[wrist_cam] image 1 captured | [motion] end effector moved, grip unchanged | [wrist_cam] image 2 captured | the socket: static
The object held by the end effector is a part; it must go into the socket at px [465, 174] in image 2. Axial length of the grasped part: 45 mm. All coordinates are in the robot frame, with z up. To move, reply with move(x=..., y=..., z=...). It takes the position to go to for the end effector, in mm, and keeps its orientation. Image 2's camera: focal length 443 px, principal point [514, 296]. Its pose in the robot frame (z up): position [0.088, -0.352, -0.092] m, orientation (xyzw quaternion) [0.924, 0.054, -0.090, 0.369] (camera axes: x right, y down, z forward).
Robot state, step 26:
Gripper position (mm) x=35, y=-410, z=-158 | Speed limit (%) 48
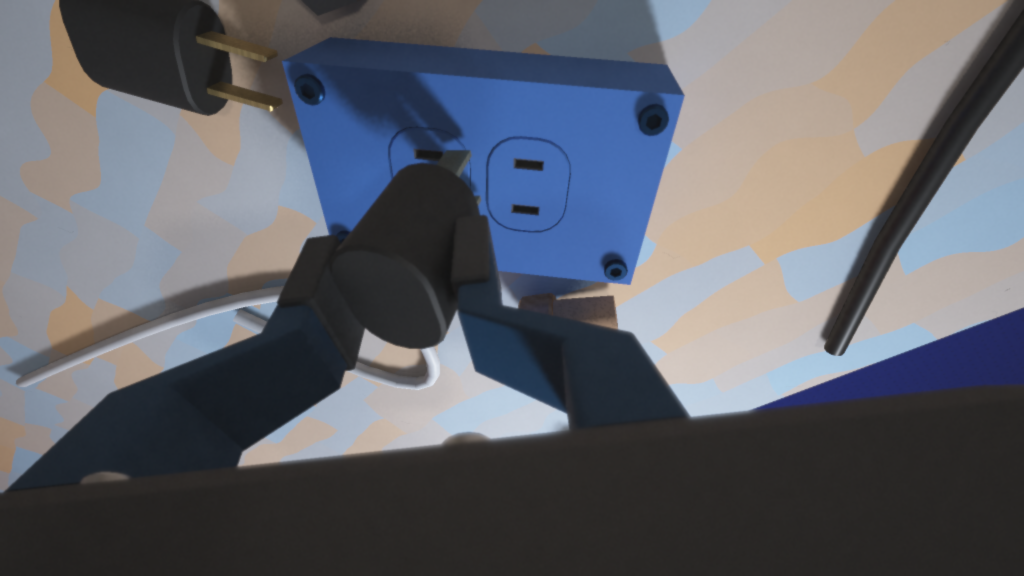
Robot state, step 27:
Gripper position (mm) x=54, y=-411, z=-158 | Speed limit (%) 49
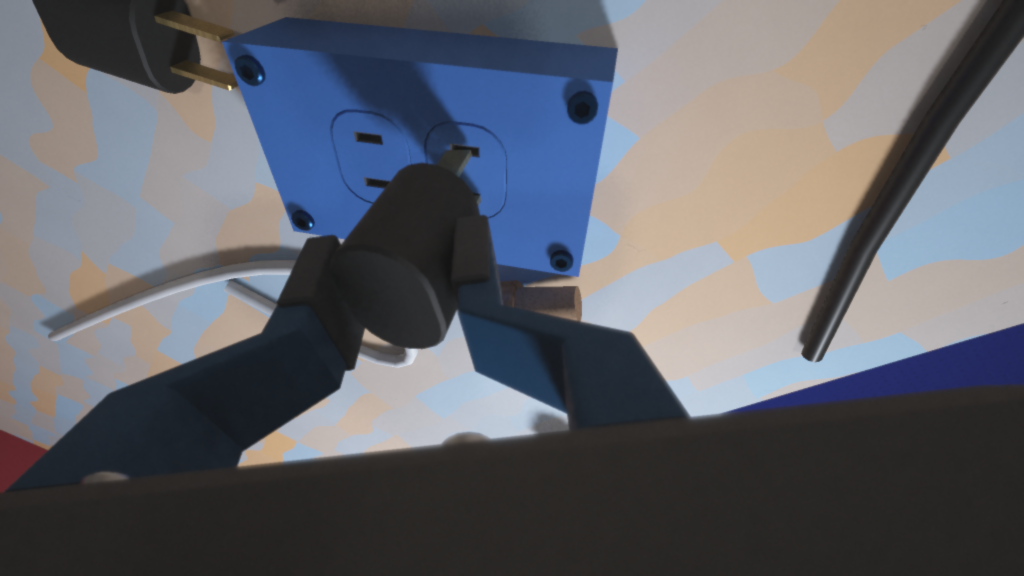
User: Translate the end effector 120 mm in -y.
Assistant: move(x=54, y=-531, z=-158)
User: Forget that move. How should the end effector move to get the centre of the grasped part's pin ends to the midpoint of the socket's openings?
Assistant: move(x=54, y=-411, z=-159)
